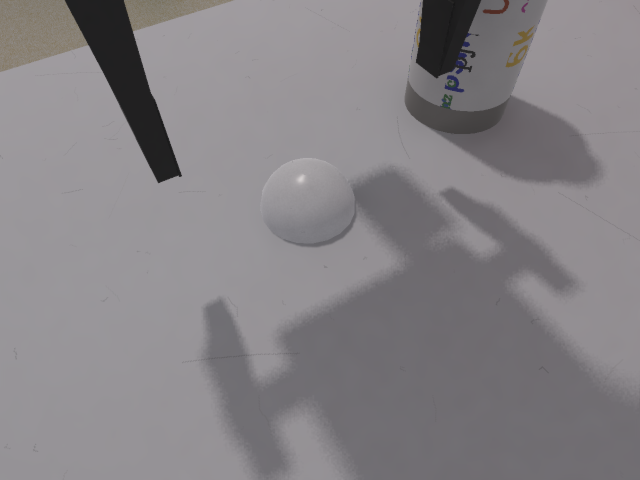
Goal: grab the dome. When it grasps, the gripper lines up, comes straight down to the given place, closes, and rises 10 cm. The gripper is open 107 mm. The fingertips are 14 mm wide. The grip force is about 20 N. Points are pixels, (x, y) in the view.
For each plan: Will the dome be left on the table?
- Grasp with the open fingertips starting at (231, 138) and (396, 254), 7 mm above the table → No.
